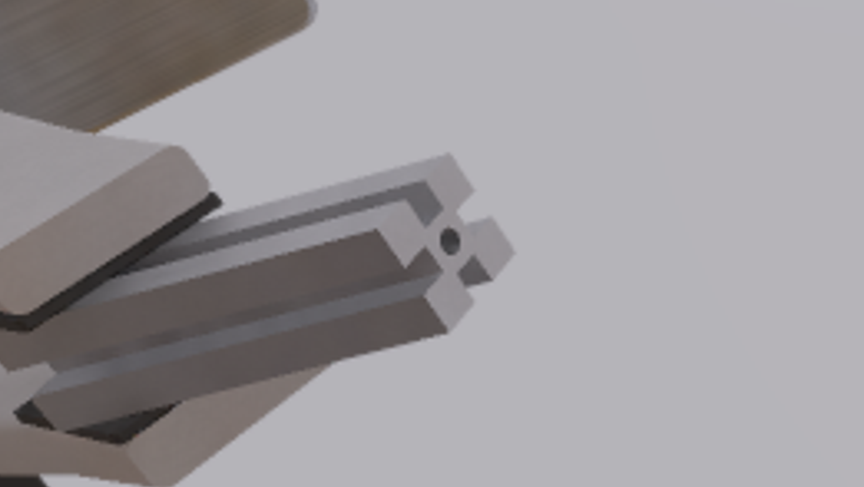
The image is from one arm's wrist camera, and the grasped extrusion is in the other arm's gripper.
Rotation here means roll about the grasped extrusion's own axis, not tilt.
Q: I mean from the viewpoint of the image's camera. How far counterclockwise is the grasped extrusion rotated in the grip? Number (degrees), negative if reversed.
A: 0

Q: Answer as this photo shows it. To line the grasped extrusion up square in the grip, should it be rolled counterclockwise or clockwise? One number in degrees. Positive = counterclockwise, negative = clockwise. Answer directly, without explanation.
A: 0
